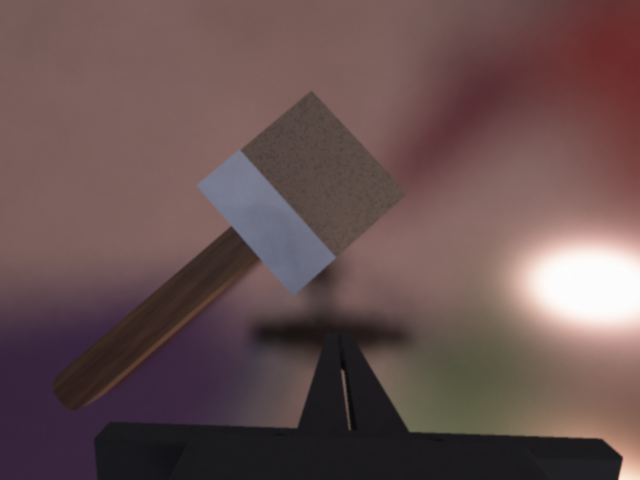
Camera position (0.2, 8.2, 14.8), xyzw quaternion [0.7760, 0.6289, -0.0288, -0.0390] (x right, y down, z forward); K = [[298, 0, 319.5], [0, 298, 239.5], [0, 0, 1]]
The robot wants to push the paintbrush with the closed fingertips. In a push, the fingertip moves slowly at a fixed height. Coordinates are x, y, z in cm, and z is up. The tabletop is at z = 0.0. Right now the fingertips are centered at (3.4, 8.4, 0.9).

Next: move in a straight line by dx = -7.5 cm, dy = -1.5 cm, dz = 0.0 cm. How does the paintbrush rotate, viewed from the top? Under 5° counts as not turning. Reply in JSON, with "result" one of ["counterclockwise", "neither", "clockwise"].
{"result": "counterclockwise"}
